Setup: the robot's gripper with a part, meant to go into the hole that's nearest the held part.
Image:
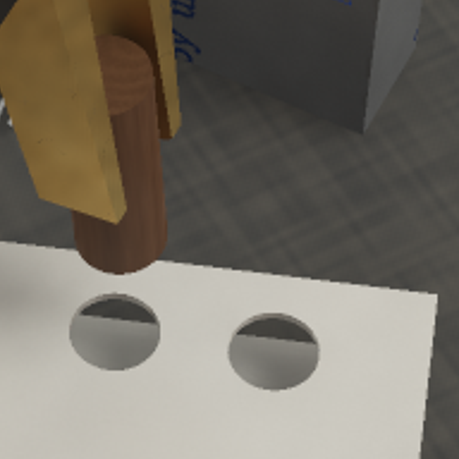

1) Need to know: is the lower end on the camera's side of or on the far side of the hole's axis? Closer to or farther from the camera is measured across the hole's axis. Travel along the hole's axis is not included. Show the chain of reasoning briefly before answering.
Lower end at [121, 235], hole at [114, 331]
Gap along the axis ≈ 29.2 mm
Pushed straight in, it lands at [119, 317]
Its miss has a component of 14.7 px away from the camera
Scale that way ≈ 4.19 px/mm
Offset = 14.7 / 4.19 = 3.5 mm
=> far side
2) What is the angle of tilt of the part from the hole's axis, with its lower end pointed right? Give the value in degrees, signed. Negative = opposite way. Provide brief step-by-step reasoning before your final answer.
Lower end at [121, 235]
50 mm back along its center line: [103, 83]
If it were straight, that would be at [124, 79]
The difference has a component of 20.5 px left
At about 5.52 px/mm, that's 20.5 / 5.52 = 3.7 mm
Its top leans asin(3.7 / 50) = 4° that way, so its lower end points right
=> 4
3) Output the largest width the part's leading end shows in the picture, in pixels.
93
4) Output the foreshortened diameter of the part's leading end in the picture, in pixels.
78
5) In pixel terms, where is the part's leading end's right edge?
[167, 234]
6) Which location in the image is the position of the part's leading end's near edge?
[120, 274]
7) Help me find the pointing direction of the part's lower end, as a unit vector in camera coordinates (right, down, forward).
[0.08, 0.48, 0.87]
